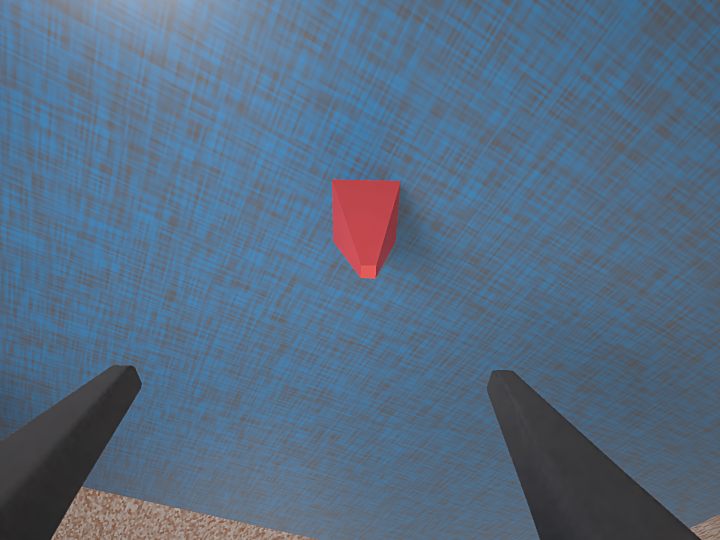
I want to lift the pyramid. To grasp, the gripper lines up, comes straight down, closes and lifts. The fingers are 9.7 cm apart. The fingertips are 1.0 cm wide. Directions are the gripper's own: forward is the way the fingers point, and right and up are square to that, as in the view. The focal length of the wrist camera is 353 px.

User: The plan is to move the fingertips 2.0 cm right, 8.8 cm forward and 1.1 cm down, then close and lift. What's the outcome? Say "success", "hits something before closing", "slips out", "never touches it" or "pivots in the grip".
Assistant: success

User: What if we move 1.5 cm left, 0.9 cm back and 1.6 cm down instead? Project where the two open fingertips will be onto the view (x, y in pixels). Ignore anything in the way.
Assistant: [83, 439] and [435, 442]
